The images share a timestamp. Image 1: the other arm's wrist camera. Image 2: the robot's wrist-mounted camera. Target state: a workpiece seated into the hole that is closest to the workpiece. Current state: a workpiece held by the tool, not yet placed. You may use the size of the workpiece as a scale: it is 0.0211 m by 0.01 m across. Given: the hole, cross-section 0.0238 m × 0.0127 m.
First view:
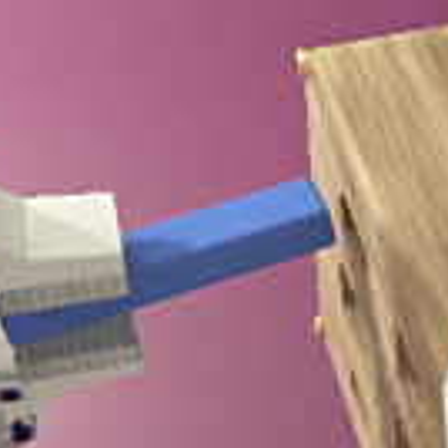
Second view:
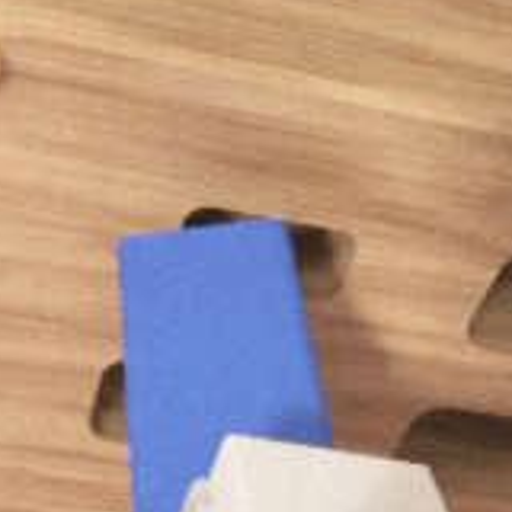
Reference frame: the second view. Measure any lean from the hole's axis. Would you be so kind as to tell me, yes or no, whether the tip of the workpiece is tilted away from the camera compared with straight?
No

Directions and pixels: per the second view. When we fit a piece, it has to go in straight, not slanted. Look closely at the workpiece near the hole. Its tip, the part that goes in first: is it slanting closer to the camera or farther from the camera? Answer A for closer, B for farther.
A

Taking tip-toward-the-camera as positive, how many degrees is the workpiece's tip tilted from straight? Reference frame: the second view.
6.4 degrees

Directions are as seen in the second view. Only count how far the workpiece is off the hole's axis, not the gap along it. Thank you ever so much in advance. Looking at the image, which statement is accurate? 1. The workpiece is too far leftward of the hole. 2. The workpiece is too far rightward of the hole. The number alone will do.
1

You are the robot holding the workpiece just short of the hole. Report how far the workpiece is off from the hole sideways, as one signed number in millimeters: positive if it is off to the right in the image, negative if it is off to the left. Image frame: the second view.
-7.5 mm

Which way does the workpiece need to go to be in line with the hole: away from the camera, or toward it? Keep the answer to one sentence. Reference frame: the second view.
It needs to go away from the camera.

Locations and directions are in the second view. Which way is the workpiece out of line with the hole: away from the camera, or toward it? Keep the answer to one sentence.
It is out of line toward the camera.

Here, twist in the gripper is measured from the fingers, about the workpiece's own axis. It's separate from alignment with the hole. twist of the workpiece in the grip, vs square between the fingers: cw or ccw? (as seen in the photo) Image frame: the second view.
ccw

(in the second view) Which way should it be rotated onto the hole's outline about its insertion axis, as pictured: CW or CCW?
CW
